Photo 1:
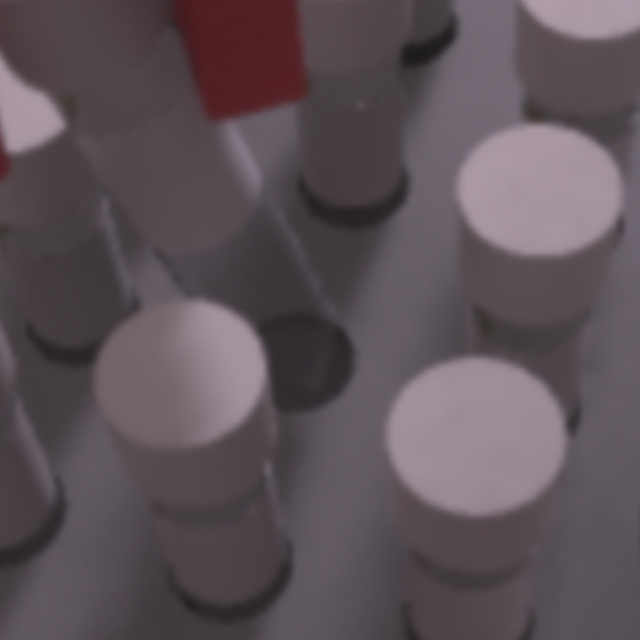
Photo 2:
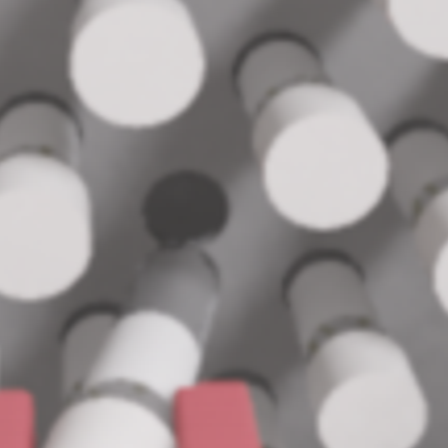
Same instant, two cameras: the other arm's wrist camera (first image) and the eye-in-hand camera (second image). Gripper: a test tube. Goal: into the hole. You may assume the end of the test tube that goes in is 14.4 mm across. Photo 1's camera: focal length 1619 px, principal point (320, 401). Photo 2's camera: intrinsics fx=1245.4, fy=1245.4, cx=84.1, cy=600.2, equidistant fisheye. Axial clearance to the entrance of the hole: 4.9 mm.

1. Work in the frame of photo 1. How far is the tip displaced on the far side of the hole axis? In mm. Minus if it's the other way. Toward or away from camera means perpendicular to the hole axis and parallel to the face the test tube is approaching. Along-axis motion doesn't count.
-6.1

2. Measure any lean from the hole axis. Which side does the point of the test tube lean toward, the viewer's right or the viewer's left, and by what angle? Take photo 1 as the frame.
The viewer's right, 13.2°

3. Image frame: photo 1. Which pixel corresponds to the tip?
(309, 380)

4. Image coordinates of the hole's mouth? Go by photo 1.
(296, 361)

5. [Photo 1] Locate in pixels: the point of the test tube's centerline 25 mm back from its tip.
(246, 278)

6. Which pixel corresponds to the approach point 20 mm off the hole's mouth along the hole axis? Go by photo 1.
(284, 277)

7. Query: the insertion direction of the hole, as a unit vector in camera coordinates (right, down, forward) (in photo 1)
[0.06, 0.50, 0.86]

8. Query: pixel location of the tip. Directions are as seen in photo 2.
(190, 253)

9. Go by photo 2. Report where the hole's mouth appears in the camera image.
(186, 211)

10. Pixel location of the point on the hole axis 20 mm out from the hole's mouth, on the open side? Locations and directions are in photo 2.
(195, 258)

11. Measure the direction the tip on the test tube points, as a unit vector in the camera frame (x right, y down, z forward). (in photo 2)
[0.22, -0.61, 0.76]

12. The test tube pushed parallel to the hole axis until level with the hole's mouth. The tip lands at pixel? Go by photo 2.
(188, 241)

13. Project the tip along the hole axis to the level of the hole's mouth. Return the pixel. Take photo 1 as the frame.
(311, 398)
